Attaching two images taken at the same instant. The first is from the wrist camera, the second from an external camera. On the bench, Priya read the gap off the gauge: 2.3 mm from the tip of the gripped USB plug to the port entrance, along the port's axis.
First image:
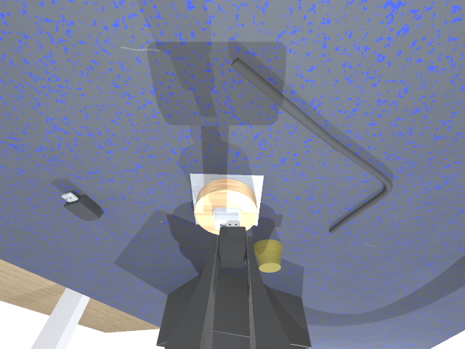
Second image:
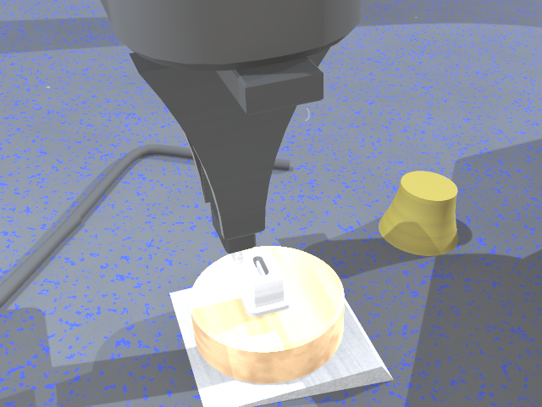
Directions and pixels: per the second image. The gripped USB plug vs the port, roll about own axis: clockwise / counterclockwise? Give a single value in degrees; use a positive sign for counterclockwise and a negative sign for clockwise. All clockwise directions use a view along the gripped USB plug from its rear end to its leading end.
2

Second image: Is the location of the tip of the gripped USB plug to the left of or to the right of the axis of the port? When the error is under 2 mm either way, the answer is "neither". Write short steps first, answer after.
Leading end at (235, 255), port at (260, 265)
Gap along the axis ≈ 2.3 mm
Pushed straight in, it lands at (236, 261)
Its miss has a component of 24.0 px left
Scale that way ≈ 3.57 px/mm
Offset = 24.0 / 3.57 = 6.7 mm
Answer: left

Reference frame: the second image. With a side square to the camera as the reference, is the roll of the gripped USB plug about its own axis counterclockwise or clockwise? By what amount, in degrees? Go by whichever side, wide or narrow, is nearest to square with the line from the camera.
counterclockwise, 14°

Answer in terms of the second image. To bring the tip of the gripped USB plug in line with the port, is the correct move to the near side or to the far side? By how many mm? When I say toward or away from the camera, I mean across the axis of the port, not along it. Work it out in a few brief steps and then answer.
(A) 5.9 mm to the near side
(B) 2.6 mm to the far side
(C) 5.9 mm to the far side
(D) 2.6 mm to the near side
The second image: leading end at (235, 255), port at (260, 265)
The first image: leading end at (233, 221), port at (226, 225)
Let g be the gap along the axis, d the offset away from the second image's camera, and s the offset to the right in the second image
s ≈ -6.7 mm
In the second image it looks 3.3 mm out along the axis: 0.77 g + 0.64 d + 0.01 s = 3.3
In the first image it looks 3.9 mm across the axis (right is positive): 0.98 d - 0.2 s = 3.9
Solving: g = 2.2 mm, d = 2.6 mm
Answer: D

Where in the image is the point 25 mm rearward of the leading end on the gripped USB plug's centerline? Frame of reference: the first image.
(232, 258)

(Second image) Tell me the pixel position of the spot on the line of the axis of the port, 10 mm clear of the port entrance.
(258, 237)

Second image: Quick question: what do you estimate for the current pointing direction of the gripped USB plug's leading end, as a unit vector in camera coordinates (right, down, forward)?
[0.04, 0.82, 0.57]

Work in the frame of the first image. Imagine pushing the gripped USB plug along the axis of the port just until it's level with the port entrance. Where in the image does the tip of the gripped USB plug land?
(233, 219)

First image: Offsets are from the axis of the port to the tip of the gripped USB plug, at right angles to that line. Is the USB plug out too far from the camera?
No
